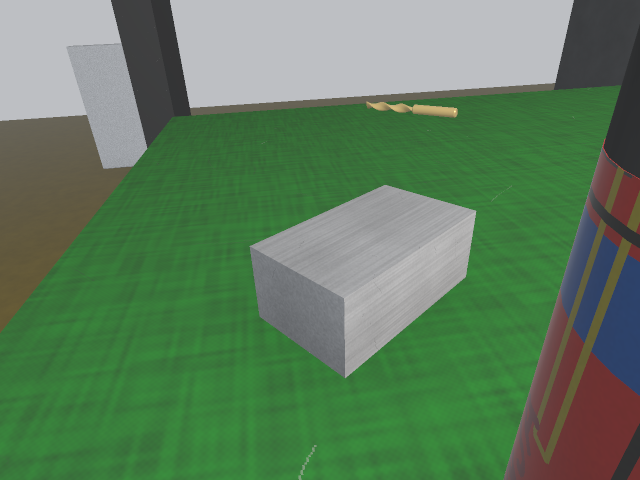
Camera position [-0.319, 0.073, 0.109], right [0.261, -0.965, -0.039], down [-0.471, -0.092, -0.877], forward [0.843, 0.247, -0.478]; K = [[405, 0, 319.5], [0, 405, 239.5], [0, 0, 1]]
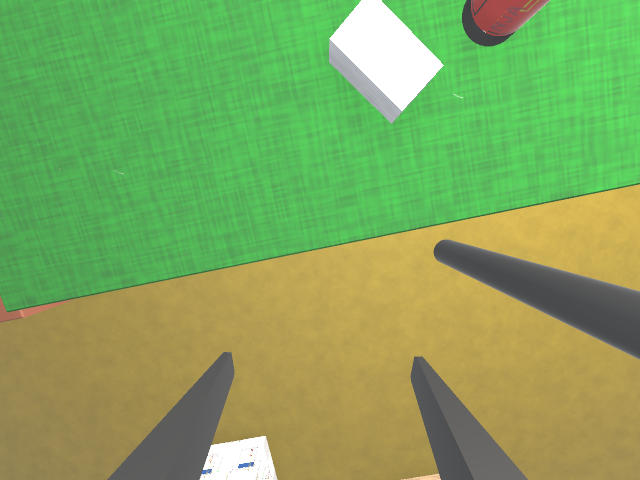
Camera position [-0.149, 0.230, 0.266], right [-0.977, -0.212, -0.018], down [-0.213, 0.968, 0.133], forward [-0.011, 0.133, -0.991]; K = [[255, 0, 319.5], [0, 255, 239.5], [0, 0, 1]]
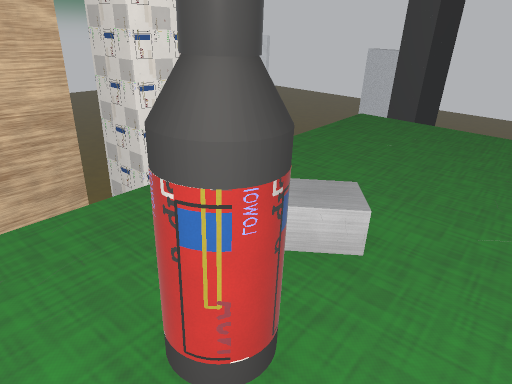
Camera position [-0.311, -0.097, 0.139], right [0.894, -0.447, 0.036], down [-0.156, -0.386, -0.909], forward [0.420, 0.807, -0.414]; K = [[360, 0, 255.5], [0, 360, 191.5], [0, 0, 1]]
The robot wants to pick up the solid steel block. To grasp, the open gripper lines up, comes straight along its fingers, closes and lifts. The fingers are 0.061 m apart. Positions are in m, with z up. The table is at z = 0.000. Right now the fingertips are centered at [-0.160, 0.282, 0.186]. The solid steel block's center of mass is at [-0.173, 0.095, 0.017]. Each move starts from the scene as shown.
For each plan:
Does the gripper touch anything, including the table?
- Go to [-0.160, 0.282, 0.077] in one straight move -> No
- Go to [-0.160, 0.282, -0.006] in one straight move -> Yes
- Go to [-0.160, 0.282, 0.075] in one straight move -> No
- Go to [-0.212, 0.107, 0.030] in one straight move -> Yes
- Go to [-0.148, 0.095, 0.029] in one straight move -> Yes
